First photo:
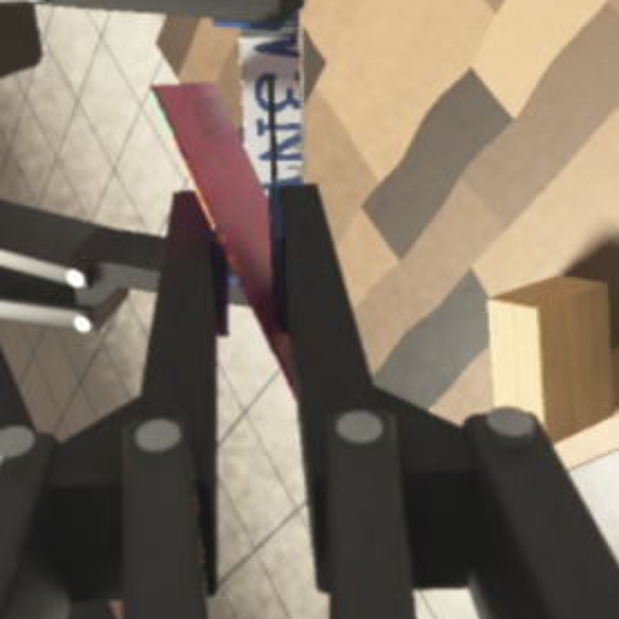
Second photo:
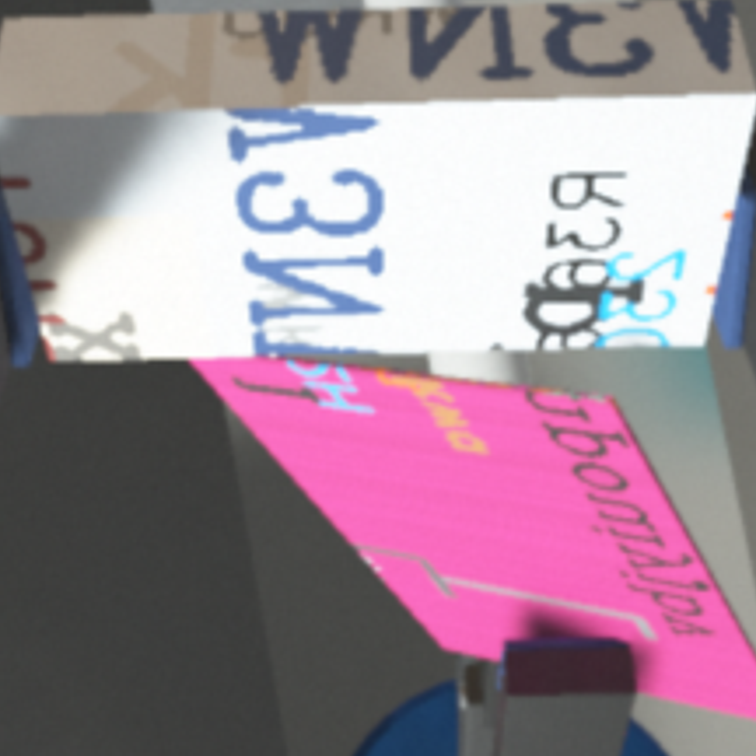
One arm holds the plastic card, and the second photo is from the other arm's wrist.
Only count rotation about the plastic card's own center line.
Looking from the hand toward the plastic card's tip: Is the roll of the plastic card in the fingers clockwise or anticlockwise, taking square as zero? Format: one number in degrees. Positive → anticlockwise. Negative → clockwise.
+22
